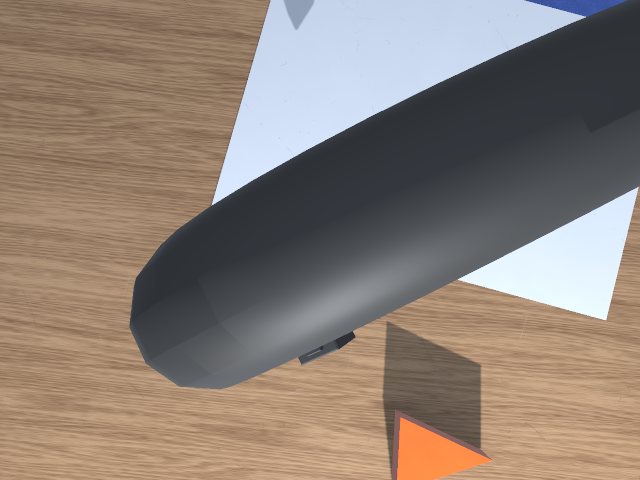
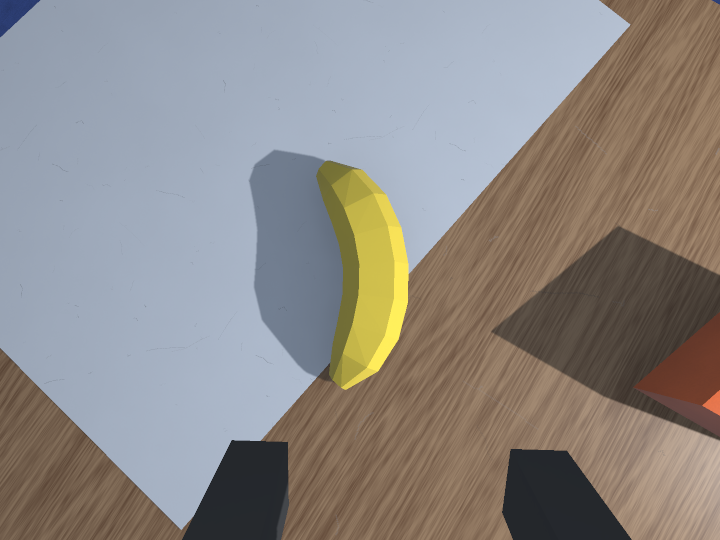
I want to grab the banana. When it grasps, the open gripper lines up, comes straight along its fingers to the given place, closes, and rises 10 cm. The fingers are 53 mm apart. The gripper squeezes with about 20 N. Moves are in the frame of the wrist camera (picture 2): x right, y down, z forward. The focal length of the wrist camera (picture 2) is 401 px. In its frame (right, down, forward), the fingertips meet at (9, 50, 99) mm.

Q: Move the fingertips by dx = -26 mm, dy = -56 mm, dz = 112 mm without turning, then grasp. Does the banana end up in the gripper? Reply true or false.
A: false

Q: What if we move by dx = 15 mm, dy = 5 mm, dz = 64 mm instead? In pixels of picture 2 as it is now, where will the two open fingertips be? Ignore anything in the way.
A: (353, 404) and (484, 408)
